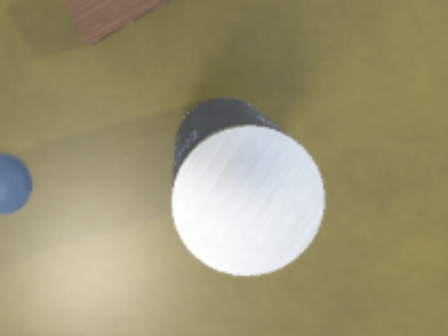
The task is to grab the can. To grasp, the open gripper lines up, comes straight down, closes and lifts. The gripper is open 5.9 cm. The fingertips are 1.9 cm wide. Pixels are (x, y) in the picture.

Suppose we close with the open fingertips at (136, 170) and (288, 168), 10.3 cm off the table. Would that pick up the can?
No.
